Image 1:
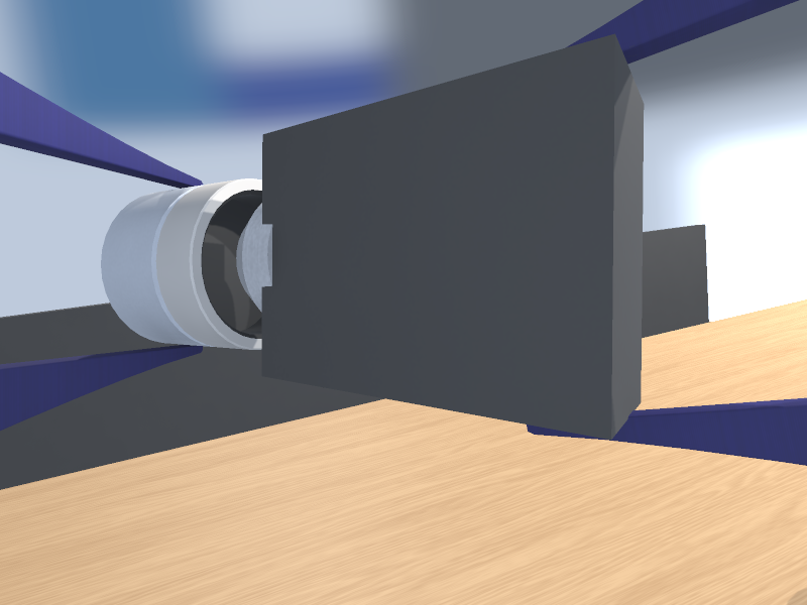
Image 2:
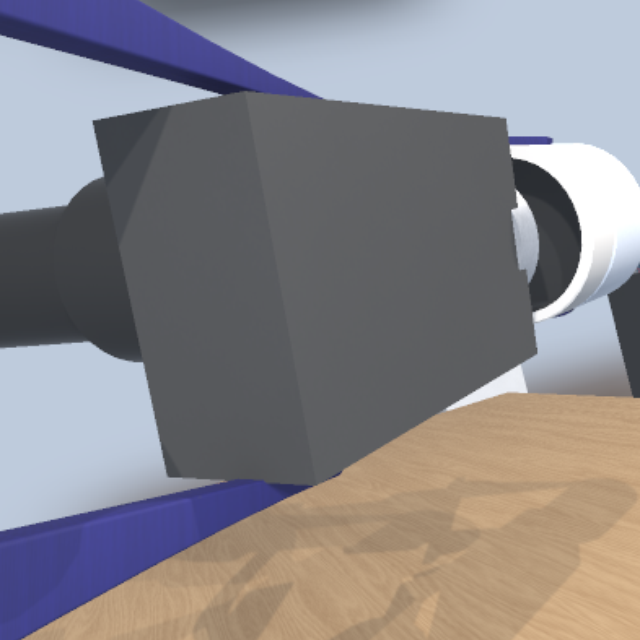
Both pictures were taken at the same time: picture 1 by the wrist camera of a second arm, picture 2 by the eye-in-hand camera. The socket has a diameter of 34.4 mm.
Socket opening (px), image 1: [261, 264]
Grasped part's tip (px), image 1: [272, 261]
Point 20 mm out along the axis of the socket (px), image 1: [326, 262]
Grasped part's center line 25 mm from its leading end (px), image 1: [357, 257]
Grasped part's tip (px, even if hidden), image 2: [493, 237]
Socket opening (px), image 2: [511, 237]
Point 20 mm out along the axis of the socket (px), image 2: [462, 248]
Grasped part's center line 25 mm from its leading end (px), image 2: [426, 251]
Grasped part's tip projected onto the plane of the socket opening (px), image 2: [504, 234]
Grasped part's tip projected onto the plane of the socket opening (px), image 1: [257, 261]
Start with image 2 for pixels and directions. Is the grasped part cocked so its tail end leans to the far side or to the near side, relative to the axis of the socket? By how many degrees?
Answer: 0 degrees
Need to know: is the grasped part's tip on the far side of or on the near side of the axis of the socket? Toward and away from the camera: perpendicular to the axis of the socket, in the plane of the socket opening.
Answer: Far side
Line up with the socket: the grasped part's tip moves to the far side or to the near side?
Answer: Near side
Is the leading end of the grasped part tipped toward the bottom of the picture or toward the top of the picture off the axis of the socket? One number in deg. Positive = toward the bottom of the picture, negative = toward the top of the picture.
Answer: 0
